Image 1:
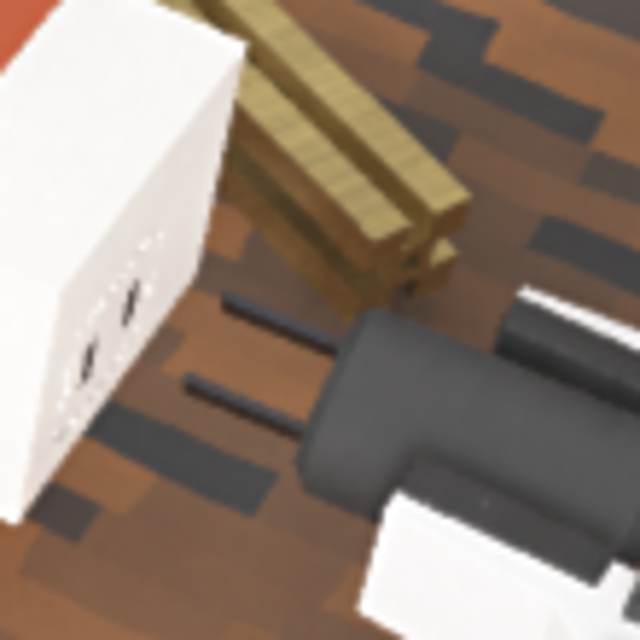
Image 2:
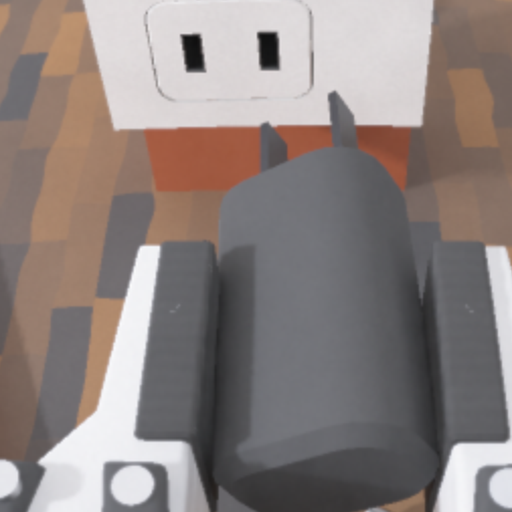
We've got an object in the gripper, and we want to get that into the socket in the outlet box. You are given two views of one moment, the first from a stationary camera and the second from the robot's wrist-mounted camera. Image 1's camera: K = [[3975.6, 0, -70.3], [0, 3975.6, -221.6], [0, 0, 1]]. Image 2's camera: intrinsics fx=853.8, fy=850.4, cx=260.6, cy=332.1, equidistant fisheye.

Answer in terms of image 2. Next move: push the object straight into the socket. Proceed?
No. Swing the object's tail end 3° left, pivoting on its tip. Turn it 29° clockwise, as seen from its tail end. Move the object 13.2 mm left and 5.7 mm closer to the camera. Then push it straight in.

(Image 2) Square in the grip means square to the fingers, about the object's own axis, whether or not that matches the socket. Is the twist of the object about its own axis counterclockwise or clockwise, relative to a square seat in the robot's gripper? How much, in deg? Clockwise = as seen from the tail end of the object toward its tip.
counterclockwise, 29°
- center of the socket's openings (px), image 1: (109,333)
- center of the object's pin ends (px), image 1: (203,340)
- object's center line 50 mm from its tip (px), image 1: (542,486)
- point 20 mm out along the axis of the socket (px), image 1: (241,396)
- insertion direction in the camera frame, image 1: [-0.87, -0.38, 0.31]
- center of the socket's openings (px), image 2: (231,52)
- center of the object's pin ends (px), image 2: (306,118)
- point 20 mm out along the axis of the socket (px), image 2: (221,131)
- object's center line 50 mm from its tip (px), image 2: (322,379)
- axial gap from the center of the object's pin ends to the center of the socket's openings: 9.3 mm
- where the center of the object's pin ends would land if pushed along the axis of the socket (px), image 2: (307,82)
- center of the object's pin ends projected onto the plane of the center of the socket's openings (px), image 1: (143,312)
